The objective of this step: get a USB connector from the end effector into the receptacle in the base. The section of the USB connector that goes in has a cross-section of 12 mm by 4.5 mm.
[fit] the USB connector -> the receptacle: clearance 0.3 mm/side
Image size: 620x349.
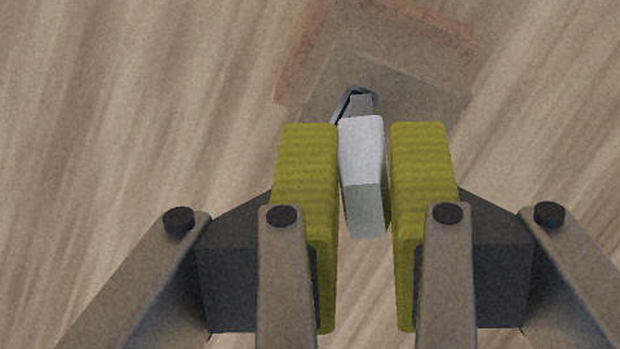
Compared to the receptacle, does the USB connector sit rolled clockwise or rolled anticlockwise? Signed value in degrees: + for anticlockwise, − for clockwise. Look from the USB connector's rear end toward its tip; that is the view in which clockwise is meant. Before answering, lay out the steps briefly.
Across its tip, its midline runs from (353, 118) to (374, 116)
Matched to the receptacle, that would run from (354, 114) to (373, 121)
So it's rolled about 31° anticlockwise
=> 31

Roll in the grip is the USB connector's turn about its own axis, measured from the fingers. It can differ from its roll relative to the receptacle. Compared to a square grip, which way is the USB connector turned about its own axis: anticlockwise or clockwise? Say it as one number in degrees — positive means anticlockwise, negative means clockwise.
6

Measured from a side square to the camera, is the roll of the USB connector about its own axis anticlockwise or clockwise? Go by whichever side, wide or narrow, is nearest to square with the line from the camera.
anticlockwise

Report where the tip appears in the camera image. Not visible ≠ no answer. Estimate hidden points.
(363, 117)

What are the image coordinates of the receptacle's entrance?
(351, 116)

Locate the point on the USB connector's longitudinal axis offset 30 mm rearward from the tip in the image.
(364, 207)

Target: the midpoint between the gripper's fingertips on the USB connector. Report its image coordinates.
(364, 165)

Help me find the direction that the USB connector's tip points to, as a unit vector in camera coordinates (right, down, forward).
[-0.02, -0.47, 0.88]

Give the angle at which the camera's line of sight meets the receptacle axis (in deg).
31°

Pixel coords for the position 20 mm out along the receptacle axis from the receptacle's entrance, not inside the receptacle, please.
(350, 171)

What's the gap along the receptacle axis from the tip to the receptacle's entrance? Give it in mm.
1.0 mm

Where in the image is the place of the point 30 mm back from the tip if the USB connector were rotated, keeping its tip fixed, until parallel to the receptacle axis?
(364, 207)

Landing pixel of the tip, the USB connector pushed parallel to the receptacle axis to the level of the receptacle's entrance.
(363, 115)
